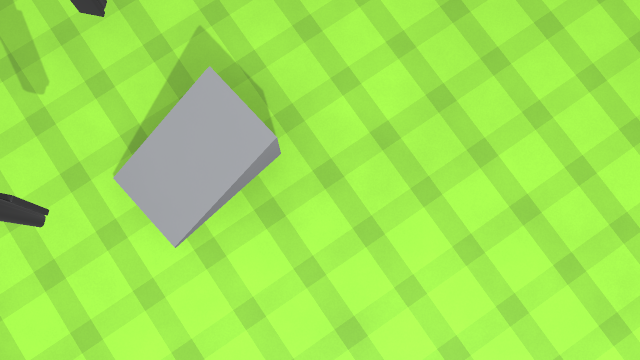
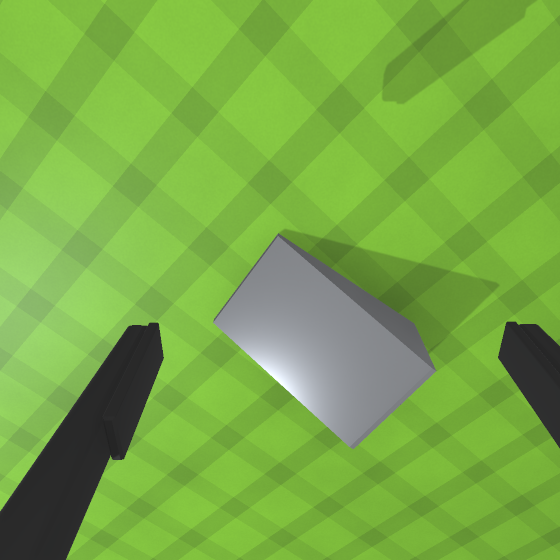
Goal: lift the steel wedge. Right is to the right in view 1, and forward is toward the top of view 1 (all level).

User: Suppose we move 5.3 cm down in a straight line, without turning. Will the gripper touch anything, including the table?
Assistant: No.
